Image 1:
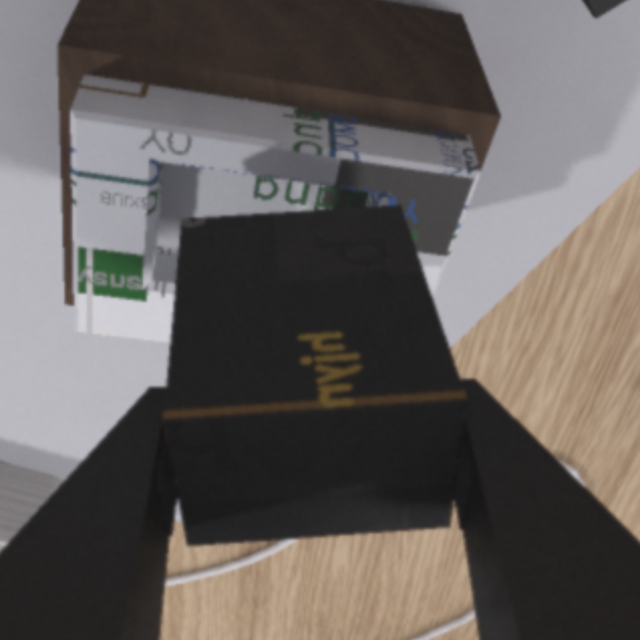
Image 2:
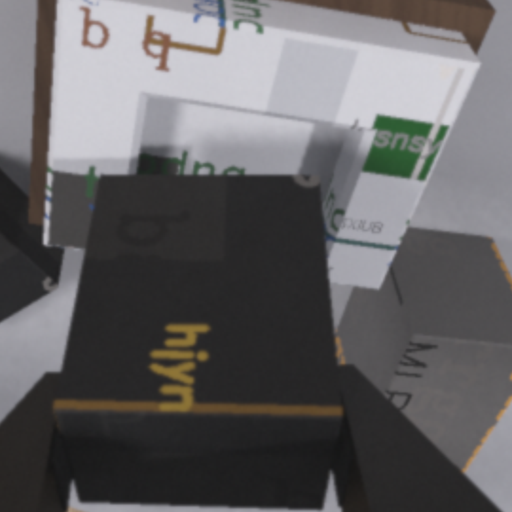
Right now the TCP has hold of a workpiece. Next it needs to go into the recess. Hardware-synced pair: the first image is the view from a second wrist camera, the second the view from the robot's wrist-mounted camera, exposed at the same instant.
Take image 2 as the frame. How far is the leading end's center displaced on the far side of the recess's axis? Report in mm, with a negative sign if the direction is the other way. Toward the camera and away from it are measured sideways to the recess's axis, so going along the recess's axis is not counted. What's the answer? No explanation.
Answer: 2

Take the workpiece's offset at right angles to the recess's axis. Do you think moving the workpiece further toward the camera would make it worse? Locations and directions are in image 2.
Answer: No

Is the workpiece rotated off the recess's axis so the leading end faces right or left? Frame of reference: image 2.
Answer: right

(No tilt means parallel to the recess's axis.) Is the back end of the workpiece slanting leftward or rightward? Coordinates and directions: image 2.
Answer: It slants leftward.

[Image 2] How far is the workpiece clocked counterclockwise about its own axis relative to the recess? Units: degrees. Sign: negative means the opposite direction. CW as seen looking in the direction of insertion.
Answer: 11.6

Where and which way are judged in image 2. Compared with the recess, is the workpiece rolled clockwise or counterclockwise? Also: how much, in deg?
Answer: counterclockwise, 11.6 deg

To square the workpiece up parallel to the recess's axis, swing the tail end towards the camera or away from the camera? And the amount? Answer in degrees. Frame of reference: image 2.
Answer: towards, 5.0 deg

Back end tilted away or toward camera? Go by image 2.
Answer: away

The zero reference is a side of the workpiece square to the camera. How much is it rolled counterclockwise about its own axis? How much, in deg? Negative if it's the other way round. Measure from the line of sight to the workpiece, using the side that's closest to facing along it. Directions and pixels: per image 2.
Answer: 2.6
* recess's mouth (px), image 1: (260, 243)
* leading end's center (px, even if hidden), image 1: (294, 271)
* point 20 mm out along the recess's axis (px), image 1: (257, 310)
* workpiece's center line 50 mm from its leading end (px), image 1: (316, 468)
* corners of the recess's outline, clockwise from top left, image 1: (158, 166), (380, 198), (348, 310), (150, 285)
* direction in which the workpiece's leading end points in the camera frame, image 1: [-0.06, -0.62, 0.78]
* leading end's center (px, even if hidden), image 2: (209, 227)
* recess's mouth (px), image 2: (241, 183)
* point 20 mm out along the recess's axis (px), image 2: (248, 244)
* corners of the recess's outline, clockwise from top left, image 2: (147, 101), (366, 135), (322, 254), (128, 227)
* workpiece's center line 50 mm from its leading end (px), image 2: (198, 452)
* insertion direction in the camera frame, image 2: [0.00, -0.69, 0.72]
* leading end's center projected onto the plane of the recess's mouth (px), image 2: (207, 193)
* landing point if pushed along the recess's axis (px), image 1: (293, 234)
